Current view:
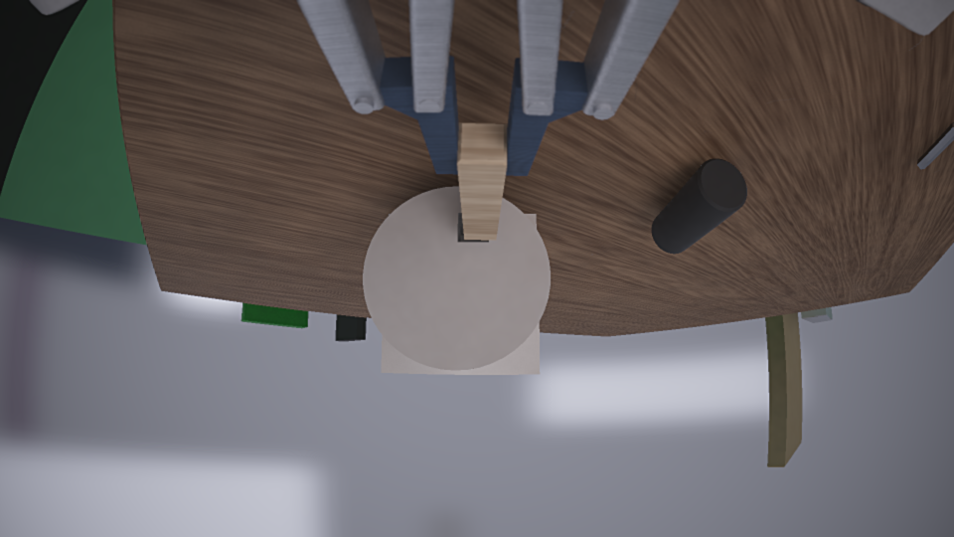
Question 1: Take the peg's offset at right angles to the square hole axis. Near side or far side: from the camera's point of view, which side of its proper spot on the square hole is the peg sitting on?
Near side
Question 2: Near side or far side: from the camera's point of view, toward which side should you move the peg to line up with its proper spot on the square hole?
Far side
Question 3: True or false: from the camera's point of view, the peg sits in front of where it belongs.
True
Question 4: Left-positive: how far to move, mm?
3 mm
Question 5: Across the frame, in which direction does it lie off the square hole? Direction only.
right
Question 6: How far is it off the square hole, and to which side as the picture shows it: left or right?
3 mm to the right
